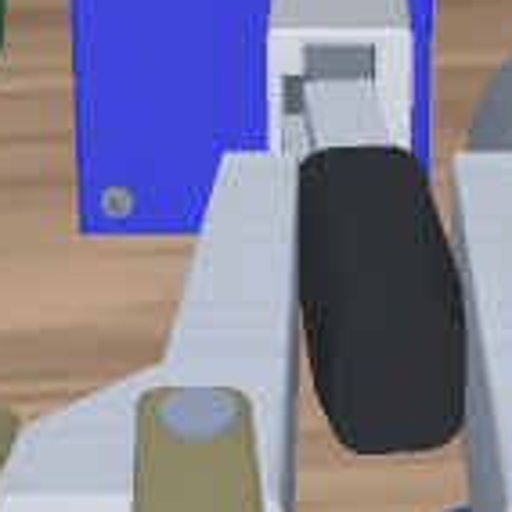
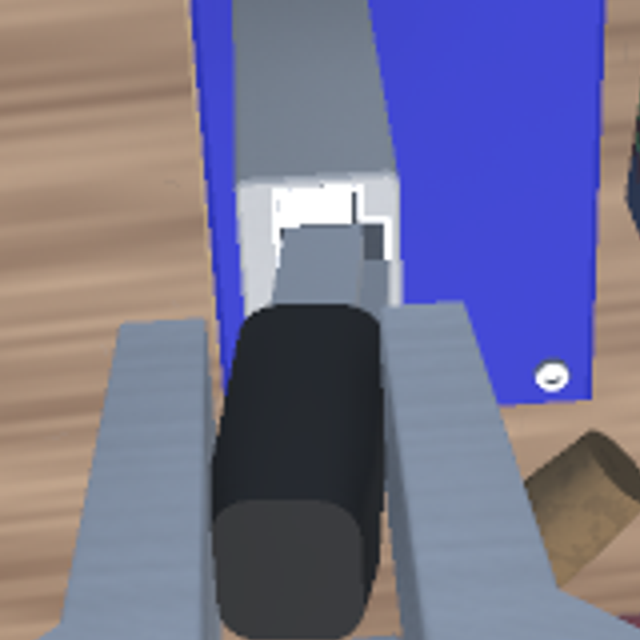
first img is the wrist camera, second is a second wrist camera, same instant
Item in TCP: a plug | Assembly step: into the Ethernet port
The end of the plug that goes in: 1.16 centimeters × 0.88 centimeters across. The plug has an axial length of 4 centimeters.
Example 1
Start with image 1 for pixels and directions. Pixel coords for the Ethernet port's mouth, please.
[339, 100]
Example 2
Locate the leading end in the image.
[337, 134]
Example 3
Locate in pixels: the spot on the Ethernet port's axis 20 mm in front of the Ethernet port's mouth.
[340, 190]
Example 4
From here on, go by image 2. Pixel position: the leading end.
[326, 283]
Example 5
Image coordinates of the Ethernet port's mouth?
[320, 250]
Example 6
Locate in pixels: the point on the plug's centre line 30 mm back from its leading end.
[299, 488]
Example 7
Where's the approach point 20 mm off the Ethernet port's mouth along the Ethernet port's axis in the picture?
[332, 379]
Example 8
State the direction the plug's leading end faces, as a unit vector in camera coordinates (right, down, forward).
[0.05, -0.45, 0.89]
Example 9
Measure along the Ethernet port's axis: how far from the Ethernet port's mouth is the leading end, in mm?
6.7 mm
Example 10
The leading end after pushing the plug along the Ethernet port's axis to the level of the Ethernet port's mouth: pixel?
[322, 243]
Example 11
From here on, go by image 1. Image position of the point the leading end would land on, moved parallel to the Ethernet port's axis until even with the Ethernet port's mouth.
[337, 106]
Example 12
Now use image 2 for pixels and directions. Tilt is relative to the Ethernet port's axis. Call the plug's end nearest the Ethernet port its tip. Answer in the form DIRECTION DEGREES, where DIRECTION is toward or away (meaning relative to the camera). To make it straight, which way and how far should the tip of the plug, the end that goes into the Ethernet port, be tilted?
toward 3
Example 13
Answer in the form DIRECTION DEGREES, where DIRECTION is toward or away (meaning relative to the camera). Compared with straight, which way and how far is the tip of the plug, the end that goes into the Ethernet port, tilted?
away 3
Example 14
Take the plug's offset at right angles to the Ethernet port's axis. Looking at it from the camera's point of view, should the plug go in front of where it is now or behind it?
behind
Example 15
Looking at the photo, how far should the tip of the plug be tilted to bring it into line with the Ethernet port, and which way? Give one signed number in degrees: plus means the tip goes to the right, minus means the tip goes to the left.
-6°
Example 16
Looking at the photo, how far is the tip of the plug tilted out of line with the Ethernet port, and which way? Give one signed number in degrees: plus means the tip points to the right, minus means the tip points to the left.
6°
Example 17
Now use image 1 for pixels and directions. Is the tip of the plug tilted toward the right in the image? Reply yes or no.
no
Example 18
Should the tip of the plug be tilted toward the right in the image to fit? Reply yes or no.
yes
